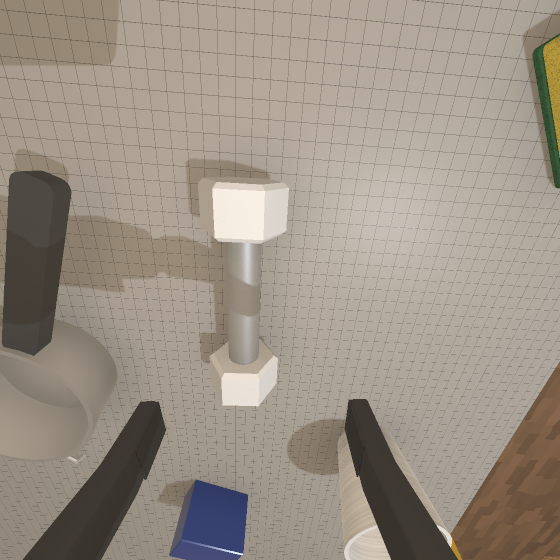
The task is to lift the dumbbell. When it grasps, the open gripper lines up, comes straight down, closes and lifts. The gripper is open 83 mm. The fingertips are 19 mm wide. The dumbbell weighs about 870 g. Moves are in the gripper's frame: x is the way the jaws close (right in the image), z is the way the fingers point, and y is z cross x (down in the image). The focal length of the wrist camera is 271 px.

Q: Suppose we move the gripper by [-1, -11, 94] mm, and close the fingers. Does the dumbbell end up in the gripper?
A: Yes.

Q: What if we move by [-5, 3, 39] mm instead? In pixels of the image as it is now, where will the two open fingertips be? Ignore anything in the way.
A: [181, 361] and [322, 360]

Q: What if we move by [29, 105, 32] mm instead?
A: [246, 478] and [360, 477]

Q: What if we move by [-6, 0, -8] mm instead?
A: [140, 432] and [336, 430]

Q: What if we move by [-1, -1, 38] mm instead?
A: [186, 357] and [329, 356]

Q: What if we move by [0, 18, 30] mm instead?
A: [188, 392] and [331, 391]

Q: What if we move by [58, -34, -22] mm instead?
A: [297, 397] and [546, 395]

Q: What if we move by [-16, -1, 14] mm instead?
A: [141, 390] and [307, 388]

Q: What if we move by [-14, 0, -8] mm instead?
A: [123, 432] and [319, 430]
